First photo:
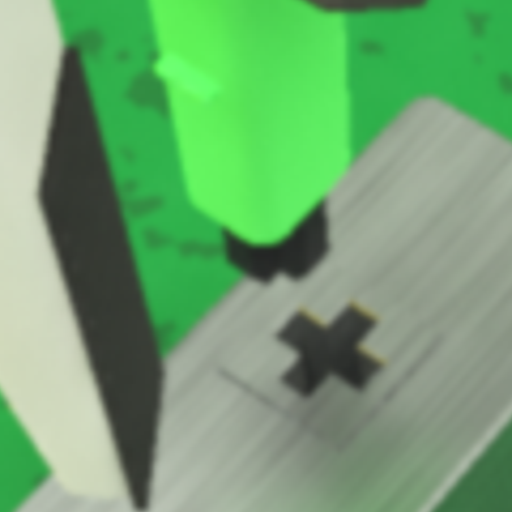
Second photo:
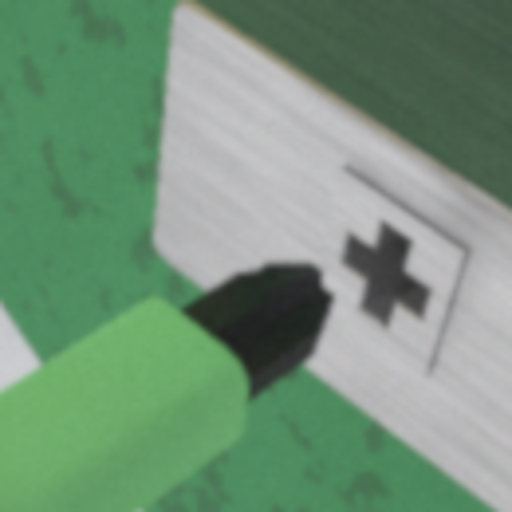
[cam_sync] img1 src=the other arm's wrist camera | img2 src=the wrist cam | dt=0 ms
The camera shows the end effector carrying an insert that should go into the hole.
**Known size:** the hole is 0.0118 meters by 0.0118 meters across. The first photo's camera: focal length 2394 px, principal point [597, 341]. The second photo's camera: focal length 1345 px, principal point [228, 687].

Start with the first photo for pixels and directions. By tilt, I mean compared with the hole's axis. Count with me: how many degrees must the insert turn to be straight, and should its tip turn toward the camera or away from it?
4.4 degrees, toward the camera.

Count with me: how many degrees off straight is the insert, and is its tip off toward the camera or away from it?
4.4 degrees, away from the camera.

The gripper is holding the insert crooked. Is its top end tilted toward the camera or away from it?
toward

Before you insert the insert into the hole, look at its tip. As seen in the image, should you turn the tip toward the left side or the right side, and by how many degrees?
The right side, 2.9 degrees

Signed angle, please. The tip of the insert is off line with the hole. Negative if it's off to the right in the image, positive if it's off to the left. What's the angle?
2.9°

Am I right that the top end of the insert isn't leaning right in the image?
No

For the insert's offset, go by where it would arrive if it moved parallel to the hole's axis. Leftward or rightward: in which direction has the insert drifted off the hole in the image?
Leftward

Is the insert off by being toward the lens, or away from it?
Away from the lens, 3 mm.
